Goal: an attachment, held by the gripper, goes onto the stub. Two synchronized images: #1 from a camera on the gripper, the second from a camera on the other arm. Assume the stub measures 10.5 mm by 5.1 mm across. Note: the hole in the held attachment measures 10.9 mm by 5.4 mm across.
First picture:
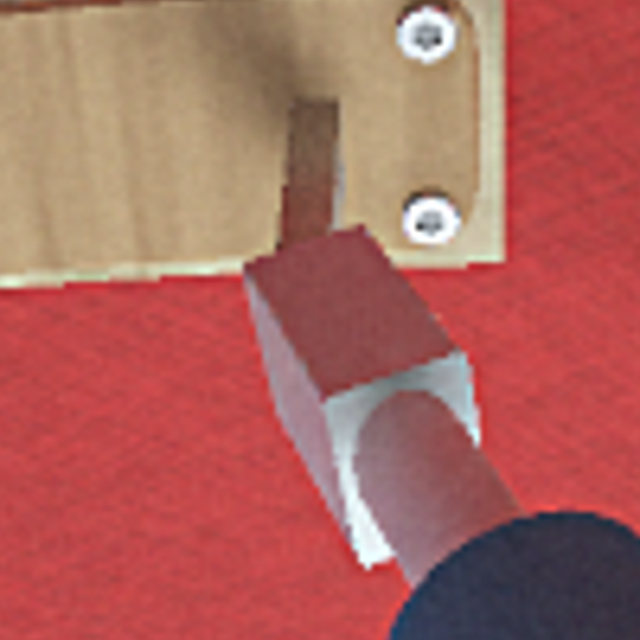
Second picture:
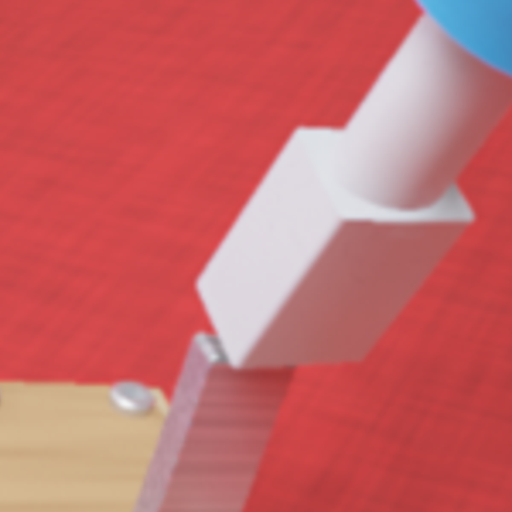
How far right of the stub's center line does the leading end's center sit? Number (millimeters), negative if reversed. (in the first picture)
1.3

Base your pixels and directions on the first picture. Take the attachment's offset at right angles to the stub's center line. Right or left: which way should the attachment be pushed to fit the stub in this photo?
It should be pushed to the left.

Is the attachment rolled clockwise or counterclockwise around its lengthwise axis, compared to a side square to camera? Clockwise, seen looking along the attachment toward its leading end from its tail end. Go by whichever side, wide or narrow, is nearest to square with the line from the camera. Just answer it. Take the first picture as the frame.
clockwise

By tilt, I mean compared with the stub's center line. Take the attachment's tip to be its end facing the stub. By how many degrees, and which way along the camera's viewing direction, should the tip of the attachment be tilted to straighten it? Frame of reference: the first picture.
4° toward the camera

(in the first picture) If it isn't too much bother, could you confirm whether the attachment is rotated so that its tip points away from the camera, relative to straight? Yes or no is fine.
Yes

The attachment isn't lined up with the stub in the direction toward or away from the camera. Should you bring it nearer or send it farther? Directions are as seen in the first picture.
Farther

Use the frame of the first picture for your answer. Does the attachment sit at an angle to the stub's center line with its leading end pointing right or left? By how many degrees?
19° left

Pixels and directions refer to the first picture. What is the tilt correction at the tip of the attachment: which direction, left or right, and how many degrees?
Right, 19°

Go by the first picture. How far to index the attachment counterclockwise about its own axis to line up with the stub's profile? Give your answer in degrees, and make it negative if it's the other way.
-7

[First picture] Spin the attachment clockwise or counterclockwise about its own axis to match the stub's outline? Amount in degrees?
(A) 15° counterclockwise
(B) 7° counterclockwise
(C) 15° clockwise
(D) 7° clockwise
D

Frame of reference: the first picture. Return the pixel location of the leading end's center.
(319, 321)

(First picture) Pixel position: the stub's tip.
(305, 315)

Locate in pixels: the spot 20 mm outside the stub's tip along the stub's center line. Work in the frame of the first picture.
(295, 443)

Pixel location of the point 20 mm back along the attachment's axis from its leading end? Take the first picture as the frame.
(396, 439)

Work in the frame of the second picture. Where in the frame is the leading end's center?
(280, 322)

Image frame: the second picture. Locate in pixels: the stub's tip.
(247, 346)

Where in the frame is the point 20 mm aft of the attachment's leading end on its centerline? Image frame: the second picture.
(369, 198)

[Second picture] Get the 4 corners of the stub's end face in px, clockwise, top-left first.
(197, 331), (279, 336), (296, 360), (213, 356)

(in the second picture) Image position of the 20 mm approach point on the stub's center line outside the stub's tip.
(306, 183)

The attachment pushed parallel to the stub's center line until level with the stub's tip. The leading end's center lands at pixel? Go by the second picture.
(268, 355)

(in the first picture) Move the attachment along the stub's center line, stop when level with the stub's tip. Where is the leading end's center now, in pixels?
(321, 297)
